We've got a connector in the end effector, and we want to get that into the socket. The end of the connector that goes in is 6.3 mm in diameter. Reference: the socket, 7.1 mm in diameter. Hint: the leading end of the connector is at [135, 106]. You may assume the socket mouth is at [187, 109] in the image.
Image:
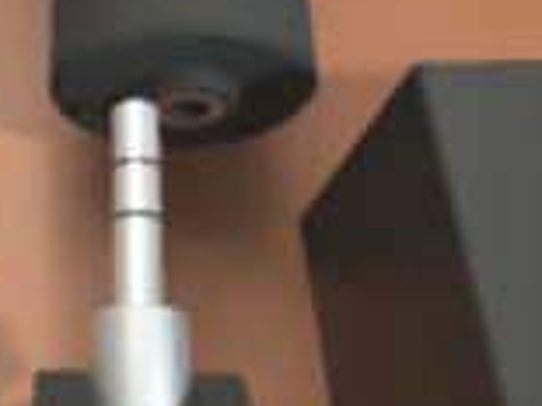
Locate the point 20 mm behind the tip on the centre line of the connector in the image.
[137, 242]

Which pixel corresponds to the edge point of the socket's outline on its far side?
[187, 119]

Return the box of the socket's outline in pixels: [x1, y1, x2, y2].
[162, 98, 211, 119]

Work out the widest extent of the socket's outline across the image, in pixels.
49

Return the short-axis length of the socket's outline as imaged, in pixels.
21

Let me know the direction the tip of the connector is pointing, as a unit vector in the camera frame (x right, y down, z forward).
[0.02, -0.88, 0.47]

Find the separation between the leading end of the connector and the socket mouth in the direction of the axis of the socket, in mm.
1.6

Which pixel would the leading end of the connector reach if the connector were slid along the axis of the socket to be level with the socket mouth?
[134, 96]

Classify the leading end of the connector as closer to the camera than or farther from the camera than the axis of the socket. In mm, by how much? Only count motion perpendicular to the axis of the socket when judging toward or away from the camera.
4.9 mm closer

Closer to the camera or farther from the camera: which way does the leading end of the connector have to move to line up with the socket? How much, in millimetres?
4.9 mm farther

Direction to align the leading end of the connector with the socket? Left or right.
Right

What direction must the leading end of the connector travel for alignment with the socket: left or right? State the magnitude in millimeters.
7.5 mm right
